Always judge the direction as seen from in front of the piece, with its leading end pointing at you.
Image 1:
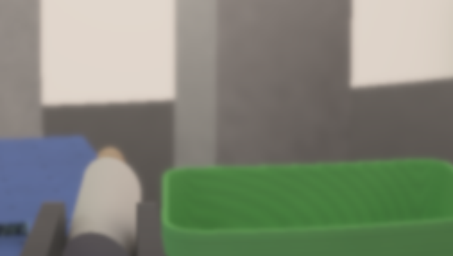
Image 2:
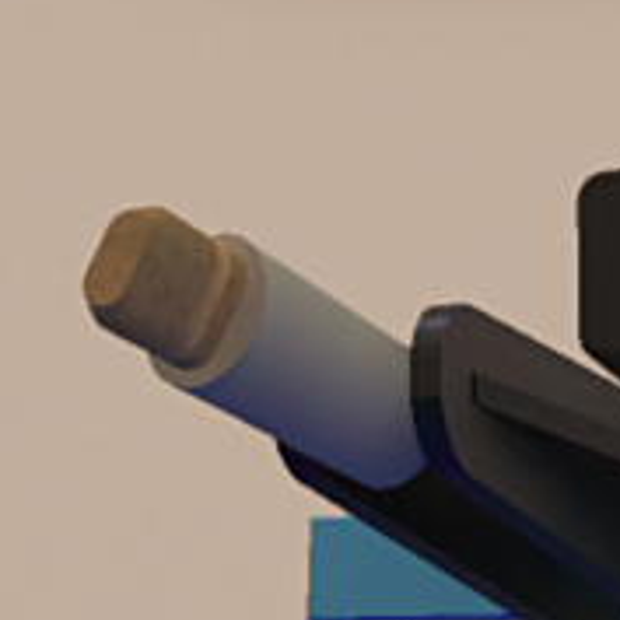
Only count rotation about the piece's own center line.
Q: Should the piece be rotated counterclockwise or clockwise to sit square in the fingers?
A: Counterclockwise

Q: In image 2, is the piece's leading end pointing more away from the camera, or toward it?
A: Toward
